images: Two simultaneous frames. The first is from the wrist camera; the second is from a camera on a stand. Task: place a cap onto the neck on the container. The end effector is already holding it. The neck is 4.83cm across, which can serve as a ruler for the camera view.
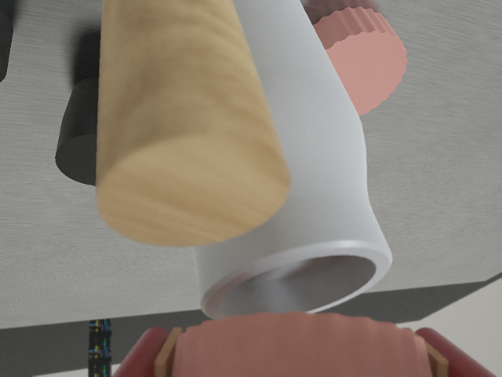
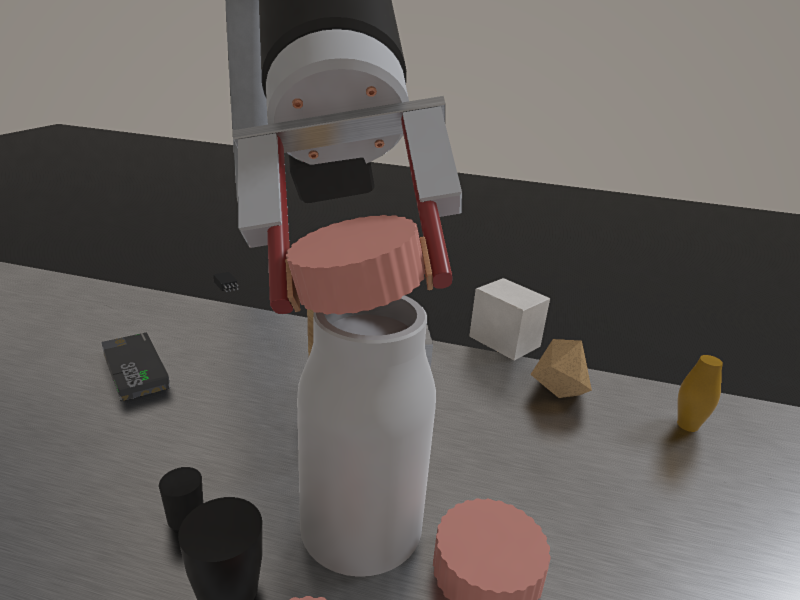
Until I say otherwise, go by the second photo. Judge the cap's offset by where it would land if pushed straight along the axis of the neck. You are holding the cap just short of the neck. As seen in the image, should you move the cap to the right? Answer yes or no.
Yes
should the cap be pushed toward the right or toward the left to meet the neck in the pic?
toward the right
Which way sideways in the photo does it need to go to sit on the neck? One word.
right
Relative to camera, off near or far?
Far
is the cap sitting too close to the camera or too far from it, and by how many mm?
too far from the camera, 1.0 mm
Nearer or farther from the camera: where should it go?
nearer
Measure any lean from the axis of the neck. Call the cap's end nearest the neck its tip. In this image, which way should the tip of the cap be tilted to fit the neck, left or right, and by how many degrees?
Left, 14 degrees
